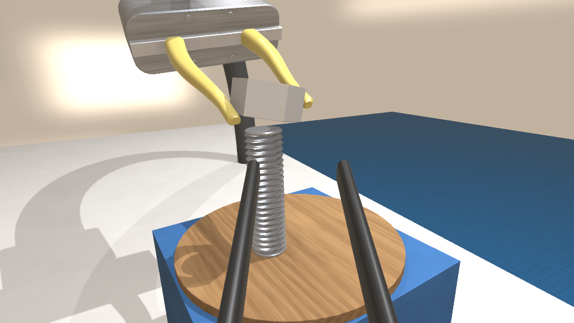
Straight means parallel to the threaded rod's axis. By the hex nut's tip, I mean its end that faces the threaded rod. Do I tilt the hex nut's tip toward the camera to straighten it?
No.
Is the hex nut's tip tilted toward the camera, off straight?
Yes.
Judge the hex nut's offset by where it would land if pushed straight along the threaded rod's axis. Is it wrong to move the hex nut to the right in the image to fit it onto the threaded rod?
Yes
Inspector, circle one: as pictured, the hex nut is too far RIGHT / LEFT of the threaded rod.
Right
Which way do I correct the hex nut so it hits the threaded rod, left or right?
left
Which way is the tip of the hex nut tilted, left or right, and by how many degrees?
Left, 10 degrees
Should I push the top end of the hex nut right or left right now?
Left
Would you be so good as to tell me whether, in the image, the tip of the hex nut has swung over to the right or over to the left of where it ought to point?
It has swung 10° over to the left.
